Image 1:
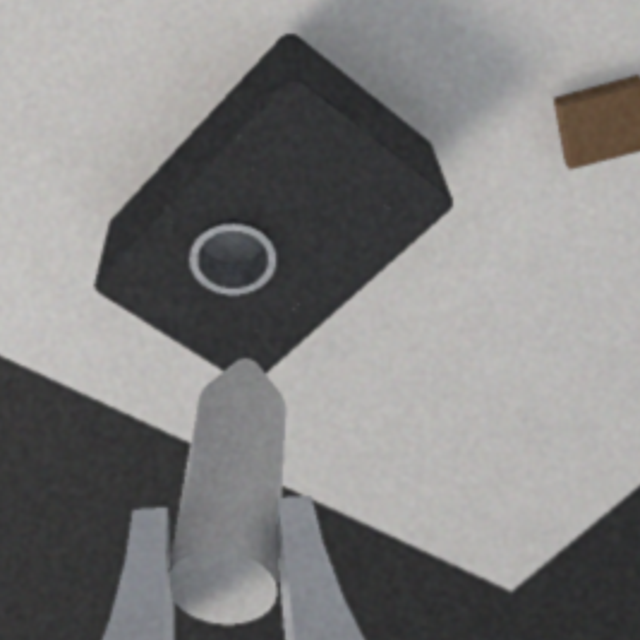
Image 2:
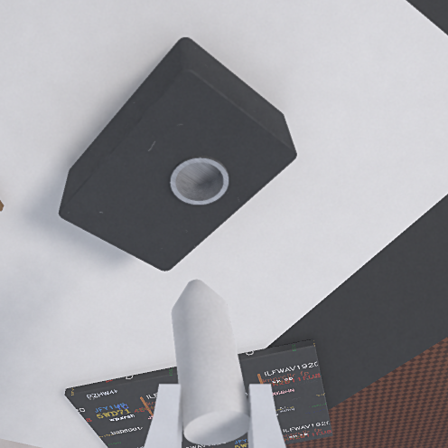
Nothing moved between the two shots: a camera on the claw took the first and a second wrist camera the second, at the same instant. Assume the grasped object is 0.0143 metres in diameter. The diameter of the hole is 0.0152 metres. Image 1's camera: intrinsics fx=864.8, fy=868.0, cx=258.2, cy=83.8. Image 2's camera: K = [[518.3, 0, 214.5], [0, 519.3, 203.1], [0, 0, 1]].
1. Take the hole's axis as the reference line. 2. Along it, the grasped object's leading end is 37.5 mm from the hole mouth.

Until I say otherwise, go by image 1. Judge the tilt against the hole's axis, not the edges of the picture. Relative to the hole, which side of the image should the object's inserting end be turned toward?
Left
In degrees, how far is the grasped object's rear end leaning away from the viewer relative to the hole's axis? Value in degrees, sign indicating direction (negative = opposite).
-1
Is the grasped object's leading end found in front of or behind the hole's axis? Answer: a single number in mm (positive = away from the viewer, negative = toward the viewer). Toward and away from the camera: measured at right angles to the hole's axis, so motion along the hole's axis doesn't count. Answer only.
-5.8
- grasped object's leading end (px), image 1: [246, 369]
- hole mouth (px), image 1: [232, 260]
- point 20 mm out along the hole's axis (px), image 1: [231, 325]
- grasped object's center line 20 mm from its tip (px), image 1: [235, 465]
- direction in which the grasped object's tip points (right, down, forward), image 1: [0.07, -0.42, 0.90]
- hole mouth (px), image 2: [199, 182]
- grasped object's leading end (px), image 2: [195, 285]
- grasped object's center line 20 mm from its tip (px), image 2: [205, 349]
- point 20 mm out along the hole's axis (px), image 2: [202, 224]
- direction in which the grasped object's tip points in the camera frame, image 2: [-0.15, -0.64, 0.75]
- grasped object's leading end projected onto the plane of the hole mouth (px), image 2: [190, 196]
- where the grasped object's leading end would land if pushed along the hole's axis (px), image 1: [246, 237]
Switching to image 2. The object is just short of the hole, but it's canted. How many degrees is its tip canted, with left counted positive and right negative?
+5°
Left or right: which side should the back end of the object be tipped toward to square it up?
Left
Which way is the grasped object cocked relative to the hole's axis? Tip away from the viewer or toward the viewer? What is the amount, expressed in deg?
1 deg toward
